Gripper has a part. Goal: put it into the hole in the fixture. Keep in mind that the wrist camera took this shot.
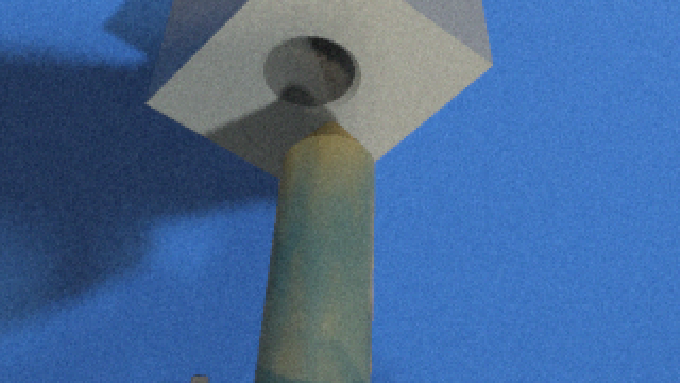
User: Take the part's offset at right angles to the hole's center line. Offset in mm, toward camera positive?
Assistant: -7 mm
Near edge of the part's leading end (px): (332, 121)
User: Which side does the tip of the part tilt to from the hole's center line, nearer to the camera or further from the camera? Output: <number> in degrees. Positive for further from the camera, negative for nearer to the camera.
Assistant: 0
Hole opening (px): (309, 76)
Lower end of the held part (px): (331, 129)
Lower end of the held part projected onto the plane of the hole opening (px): (332, 114)
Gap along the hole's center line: 3 mm
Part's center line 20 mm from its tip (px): (323, 236)
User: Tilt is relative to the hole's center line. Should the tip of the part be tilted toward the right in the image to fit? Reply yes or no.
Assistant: no
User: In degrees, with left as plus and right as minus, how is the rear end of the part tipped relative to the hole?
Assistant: +2°
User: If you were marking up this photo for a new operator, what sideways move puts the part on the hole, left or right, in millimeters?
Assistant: Left, 4 mm
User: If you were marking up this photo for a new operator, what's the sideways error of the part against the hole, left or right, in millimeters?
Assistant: Right, 4 mm
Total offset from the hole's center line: 8 mm
